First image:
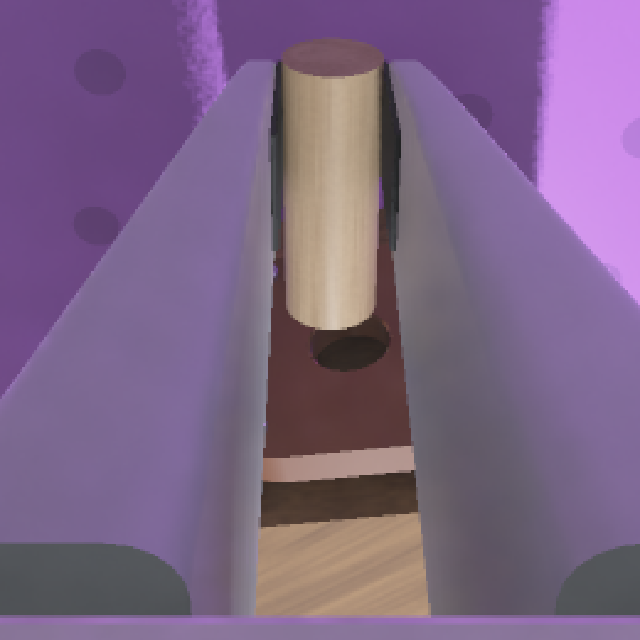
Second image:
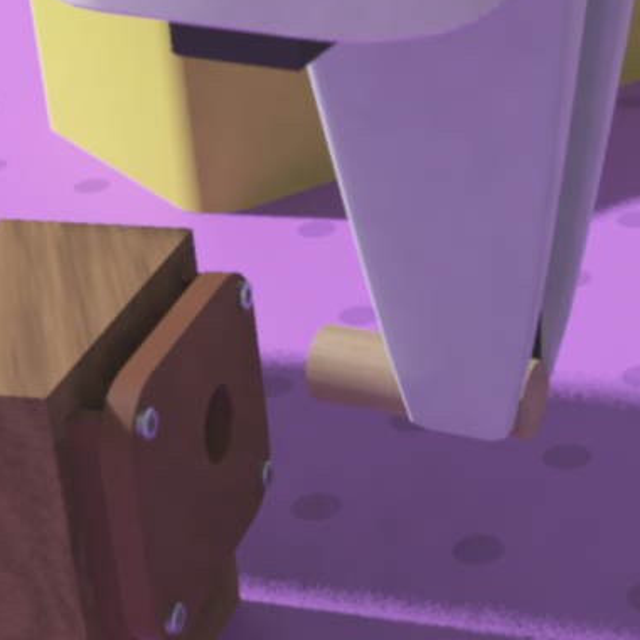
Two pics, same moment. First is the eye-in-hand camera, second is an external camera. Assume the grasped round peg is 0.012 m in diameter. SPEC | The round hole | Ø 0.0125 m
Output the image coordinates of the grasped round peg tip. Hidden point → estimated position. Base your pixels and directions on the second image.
(323, 361)
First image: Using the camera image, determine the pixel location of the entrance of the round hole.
(349, 340)
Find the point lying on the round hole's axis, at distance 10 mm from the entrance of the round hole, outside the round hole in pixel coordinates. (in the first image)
(340, 288)
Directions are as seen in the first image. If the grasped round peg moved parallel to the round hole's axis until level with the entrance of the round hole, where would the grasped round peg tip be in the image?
(348, 401)
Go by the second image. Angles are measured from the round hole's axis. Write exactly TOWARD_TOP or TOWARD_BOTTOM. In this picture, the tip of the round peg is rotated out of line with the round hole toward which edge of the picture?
TOWARD_TOP
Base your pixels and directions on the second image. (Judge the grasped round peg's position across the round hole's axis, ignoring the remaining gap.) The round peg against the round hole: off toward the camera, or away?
toward the camera
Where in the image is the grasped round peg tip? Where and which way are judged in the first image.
(330, 300)
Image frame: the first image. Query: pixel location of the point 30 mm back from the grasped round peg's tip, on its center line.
(332, 96)
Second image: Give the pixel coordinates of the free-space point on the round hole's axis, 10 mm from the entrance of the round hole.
(279, 429)
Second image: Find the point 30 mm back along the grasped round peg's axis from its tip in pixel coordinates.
(503, 394)
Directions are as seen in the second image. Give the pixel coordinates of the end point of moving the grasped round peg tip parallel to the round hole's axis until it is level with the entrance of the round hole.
(211, 354)
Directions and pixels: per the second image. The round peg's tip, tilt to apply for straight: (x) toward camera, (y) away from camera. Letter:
x
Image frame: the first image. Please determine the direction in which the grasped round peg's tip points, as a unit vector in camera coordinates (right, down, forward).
[0.00, 0.91, 0.42]
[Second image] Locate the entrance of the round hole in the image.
(220, 425)
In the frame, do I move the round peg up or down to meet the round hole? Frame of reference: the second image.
down
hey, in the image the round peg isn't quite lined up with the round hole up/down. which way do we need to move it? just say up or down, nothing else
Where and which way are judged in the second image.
down
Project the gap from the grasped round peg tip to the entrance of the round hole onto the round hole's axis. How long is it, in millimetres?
18.3 mm
